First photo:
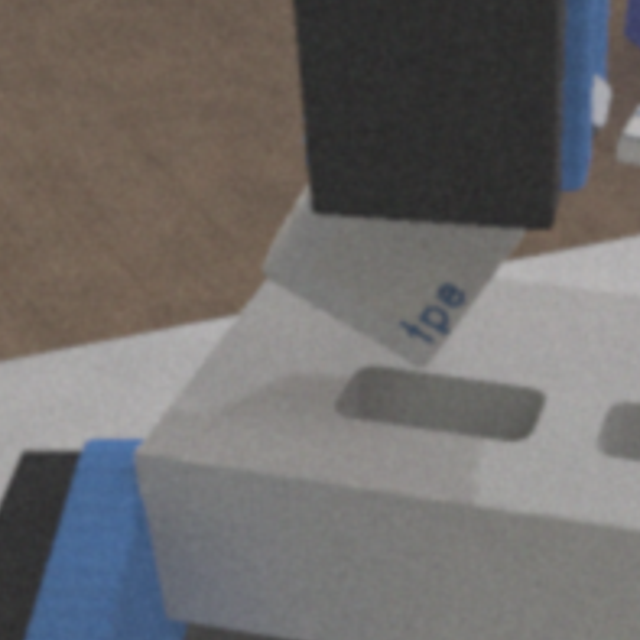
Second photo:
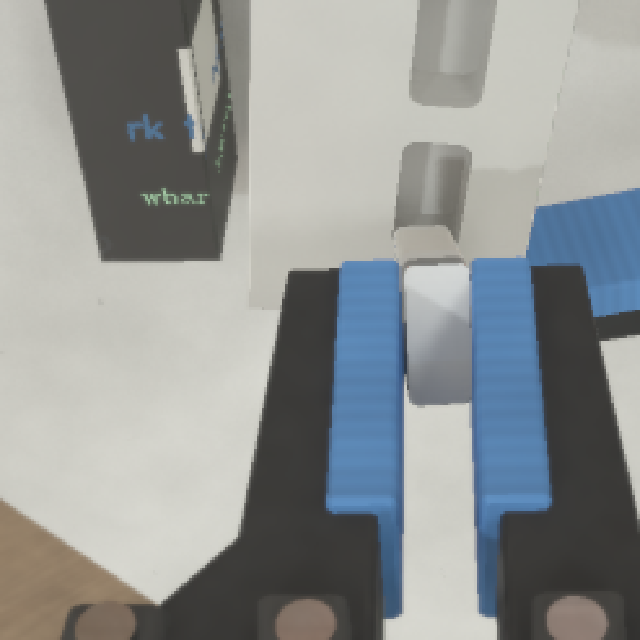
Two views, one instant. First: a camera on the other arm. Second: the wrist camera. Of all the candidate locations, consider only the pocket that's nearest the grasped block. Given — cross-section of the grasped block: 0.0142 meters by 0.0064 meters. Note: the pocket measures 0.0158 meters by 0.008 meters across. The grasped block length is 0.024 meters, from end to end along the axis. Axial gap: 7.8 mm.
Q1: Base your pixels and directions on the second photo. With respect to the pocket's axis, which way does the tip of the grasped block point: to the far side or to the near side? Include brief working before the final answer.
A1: If it were straight, the grasped block would be seen about 43° from end-on
It's seen about 12° from end-on
Its tail end leans 43 - 12 = 31° to the near side, so its tip points to the far side
So: far side
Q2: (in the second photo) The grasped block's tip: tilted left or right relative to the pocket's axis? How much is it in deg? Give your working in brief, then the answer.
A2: Tip at (423, 286)
20 mm back along its center line: (435, 325)
If it were straight, that would be at (424, 415)
The difference has a component of 12.1 px right
At about 9.68 px/mm, that's 12.1 / 9.68 = 1.2 mm
Its tail end leans asin(1.2 / 20) = 3° that way, so its tip points left
So: left, 3°
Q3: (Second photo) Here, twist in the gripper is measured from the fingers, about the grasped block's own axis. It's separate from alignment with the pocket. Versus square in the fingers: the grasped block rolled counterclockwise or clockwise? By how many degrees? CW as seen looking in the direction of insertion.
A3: counterclockwise, 1°
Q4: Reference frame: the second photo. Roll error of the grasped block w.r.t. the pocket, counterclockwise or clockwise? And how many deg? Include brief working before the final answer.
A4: Across its tip, its midline runs from (396, 287) to (451, 285)
Matched to the pocket, that would run from (396, 284) to (451, 288)
So it's rolled about 7° counterclockwise
So: counterclockwise, 7°
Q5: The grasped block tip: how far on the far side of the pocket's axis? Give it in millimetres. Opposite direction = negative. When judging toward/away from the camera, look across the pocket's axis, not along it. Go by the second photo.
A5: 6.8
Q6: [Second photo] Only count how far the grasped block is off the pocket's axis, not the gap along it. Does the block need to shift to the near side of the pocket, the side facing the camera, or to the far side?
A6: near
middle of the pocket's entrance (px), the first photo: (441, 402)
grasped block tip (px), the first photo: (352, 300)
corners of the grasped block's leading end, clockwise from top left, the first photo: (279, 229), (440, 325), (426, 372), (258, 274)
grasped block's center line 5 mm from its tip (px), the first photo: (383, 254)
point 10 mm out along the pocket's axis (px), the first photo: (439, 287)
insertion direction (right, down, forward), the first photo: [-0.03, 0.78, 0.62]
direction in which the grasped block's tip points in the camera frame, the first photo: [-0.54, 0.58, 0.61]
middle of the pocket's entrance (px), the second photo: (431, 197)
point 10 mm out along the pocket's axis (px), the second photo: (432, 254)
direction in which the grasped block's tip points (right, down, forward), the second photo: [-0.04, -0.26, 0.96]
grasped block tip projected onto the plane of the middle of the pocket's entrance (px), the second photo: (423, 242)
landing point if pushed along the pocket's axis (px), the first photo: (357, 388)
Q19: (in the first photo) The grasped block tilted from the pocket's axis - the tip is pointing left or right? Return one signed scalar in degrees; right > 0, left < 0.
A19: -30
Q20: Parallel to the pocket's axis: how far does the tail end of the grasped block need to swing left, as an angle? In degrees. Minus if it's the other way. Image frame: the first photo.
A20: 30
